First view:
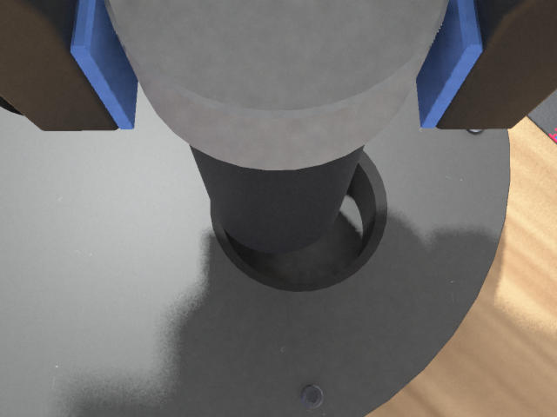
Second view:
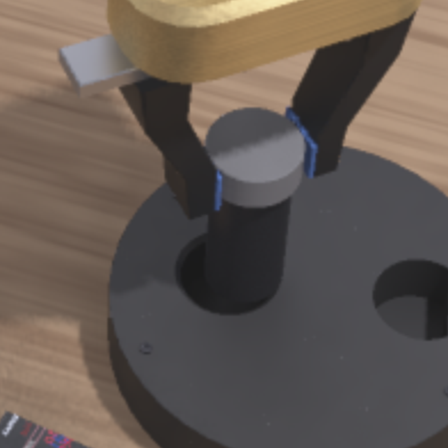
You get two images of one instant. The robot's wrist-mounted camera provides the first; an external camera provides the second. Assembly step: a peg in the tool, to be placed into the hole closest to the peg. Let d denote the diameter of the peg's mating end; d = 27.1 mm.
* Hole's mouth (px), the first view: (298, 203)
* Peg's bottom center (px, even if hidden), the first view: (276, 191)
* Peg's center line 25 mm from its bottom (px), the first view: (276, 141)
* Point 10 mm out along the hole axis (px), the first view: (300, 186)
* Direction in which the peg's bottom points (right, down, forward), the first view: [-0.01, 0.30, 0.95]
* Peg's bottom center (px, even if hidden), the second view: (243, 272)
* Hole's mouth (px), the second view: (228, 271)
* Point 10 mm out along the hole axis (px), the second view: (230, 253)
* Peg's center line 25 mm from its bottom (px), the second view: (247, 225)
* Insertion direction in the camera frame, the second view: [-0.08, 0.77, 0.63]
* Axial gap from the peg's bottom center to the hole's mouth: 0 mm
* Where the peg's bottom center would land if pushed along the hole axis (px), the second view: (243, 273)
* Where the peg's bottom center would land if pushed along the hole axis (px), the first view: (276, 191)
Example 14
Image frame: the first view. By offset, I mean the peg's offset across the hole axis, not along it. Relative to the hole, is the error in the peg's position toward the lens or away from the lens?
Away from the lens
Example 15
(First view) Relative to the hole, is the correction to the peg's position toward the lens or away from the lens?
Toward the lens
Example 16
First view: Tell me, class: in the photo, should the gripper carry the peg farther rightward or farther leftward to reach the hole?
It should carry it farther rightward.
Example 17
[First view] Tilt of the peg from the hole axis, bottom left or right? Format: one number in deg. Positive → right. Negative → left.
0
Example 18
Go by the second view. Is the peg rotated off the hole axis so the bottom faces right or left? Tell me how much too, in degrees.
0 degrees
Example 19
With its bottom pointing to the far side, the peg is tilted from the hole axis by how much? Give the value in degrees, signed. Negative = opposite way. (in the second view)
0
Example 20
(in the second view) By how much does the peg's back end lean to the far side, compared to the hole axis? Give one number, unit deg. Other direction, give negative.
0
